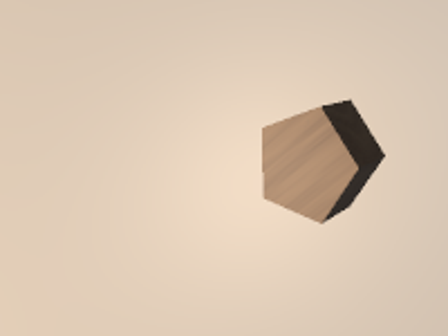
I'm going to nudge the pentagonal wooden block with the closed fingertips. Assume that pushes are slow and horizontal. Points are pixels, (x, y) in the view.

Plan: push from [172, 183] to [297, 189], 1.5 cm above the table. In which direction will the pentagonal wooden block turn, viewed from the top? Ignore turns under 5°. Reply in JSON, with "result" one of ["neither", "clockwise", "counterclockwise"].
{"result": "counterclockwise"}
